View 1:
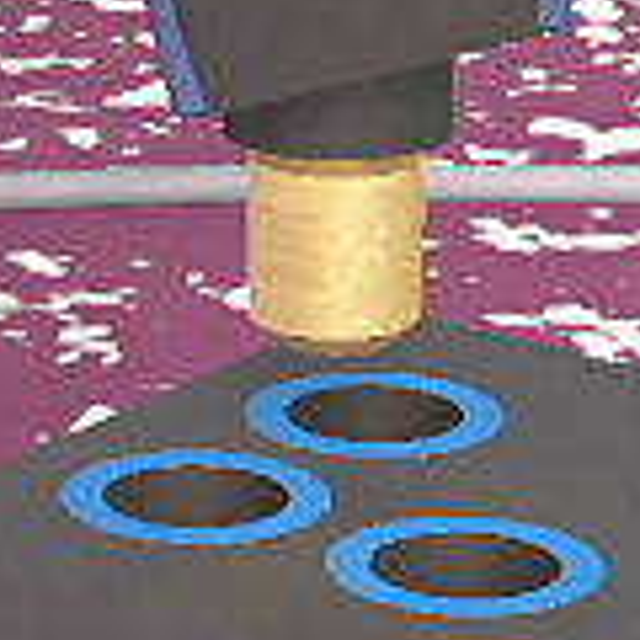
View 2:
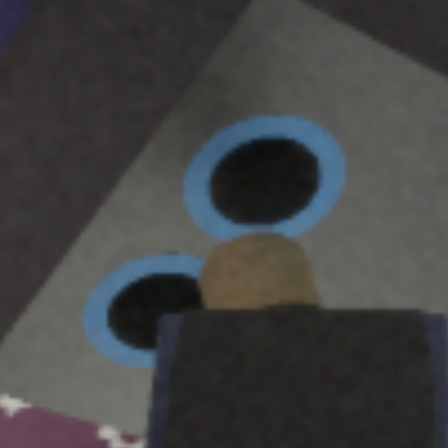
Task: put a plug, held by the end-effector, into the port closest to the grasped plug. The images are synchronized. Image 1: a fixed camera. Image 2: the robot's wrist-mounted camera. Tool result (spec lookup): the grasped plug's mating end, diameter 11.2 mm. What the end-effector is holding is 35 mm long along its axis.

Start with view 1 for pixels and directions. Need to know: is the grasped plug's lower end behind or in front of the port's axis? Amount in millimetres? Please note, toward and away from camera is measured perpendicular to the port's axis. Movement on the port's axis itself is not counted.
in front, 5 mm

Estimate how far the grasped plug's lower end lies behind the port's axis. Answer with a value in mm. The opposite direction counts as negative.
-5

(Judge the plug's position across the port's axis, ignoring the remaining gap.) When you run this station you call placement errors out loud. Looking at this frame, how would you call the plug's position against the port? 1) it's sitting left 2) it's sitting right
1

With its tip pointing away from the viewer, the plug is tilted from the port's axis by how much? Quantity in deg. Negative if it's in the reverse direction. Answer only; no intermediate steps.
0
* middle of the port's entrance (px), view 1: (373,414)
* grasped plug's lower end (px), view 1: (333,337)
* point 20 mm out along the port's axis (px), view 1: (381,121)
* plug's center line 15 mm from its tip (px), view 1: (336,113)
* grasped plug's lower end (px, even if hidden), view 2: (250,262)
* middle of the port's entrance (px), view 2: (265,182)
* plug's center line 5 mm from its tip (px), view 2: (260,295)
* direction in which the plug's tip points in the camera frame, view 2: [-0.24, -0.73, 0.64]
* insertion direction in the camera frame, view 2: [-0.24, -0.74, 0.63]
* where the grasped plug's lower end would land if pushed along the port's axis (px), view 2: (238,219)
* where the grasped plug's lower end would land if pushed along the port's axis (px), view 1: (331,436)
